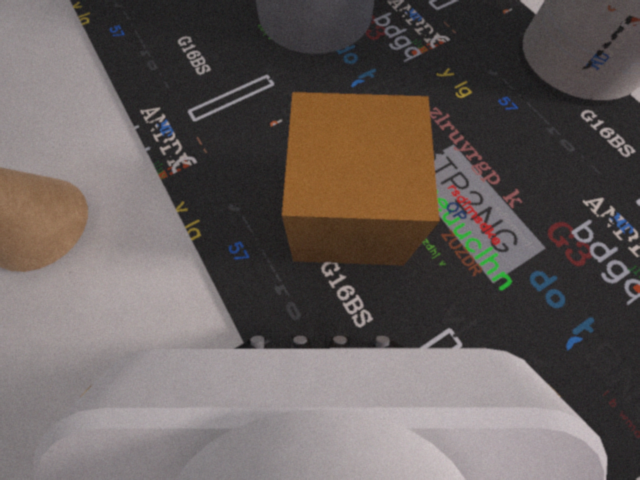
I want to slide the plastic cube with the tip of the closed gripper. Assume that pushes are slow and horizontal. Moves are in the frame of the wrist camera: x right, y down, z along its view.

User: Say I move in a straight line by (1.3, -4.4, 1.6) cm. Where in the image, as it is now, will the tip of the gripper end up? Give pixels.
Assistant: (347, 232)

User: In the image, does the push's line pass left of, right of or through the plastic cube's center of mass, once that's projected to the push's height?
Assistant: Through it

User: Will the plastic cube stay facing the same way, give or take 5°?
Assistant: Yes.

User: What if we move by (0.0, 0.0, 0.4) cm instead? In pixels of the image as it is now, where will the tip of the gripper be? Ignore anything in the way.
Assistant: (320, 334)
